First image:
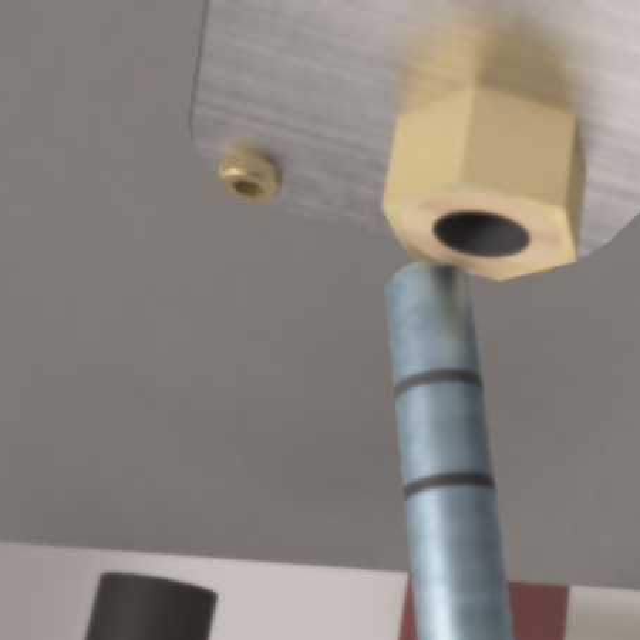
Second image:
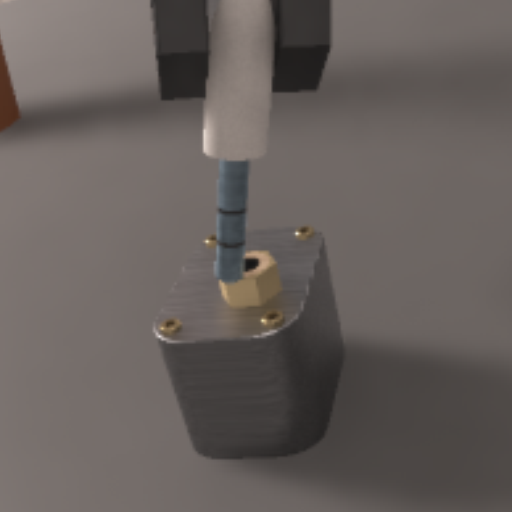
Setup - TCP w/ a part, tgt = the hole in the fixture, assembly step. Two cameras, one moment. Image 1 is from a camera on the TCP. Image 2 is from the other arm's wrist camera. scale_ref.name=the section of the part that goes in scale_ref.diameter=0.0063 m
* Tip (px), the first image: (426, 274)
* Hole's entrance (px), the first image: (481, 234)
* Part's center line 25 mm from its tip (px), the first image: (462, 606)
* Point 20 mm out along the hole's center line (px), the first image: (440, 512)
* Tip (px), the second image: (229, 278)
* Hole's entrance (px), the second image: (245, 265)
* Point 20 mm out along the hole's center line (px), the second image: (227, 185)
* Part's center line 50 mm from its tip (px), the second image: (240, 56)
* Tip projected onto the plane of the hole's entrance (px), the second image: (230, 281)
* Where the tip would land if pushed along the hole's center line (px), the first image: (427, 265)
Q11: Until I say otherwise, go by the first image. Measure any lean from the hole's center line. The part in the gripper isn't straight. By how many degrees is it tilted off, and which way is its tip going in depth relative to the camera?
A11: 2°, tip away from the camera
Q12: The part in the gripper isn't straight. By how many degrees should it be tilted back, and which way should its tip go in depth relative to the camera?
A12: 2°, tip toward the camera
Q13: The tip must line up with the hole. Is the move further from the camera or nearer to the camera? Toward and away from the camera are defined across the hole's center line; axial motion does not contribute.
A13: Nearer
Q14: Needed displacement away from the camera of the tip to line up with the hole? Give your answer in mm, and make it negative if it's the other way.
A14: -6.2
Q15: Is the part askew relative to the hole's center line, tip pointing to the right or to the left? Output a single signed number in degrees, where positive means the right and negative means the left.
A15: -14
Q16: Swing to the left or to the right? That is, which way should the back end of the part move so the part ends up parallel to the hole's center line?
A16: Left
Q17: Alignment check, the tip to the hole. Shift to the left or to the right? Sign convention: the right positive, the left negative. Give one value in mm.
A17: +3.5
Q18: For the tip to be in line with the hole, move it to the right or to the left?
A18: Right
